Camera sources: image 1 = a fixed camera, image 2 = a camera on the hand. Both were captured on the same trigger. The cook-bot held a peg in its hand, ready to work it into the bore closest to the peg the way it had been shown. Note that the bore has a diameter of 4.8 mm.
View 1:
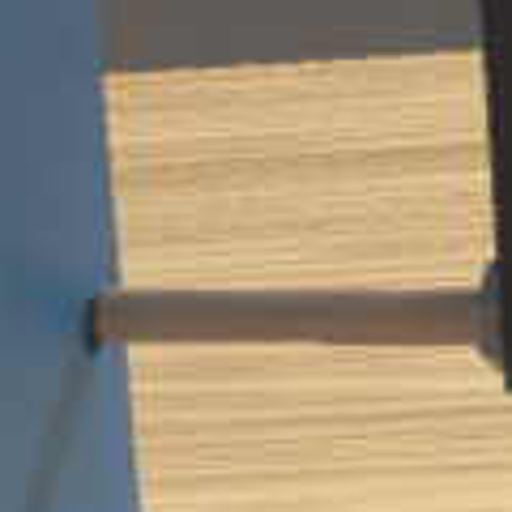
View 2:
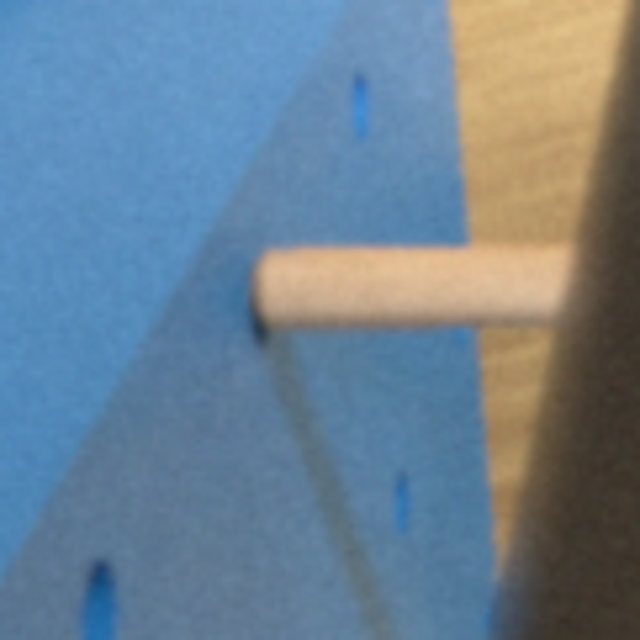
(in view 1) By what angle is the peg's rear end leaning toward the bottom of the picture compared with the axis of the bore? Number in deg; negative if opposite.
0.0
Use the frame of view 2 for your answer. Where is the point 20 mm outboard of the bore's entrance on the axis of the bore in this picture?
x=630, y=298
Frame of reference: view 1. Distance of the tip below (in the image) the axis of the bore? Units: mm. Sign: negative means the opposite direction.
-0.8
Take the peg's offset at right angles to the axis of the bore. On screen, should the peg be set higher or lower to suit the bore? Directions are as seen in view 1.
lower
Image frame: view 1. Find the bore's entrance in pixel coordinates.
x=93, y=326
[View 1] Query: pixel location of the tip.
x=98, y=315
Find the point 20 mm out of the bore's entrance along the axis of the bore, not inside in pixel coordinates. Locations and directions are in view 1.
x=338, y=327
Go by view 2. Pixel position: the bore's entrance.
x=260, y=304
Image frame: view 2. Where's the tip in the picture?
x=258, y=291
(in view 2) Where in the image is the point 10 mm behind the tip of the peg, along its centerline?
x=445, y=288
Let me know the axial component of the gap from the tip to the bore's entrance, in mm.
0.1
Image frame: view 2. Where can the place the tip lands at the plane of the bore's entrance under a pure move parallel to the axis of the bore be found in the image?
x=255, y=291
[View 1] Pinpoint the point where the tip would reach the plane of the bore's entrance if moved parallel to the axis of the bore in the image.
x=96, y=315
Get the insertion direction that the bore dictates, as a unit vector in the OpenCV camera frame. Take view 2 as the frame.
[-1.00, 0.02, -0.02]
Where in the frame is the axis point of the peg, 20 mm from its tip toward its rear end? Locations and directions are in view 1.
x=343, y=316
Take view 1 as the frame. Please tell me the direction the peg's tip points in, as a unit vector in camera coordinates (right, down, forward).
[-0.96, -0.02, 0.28]
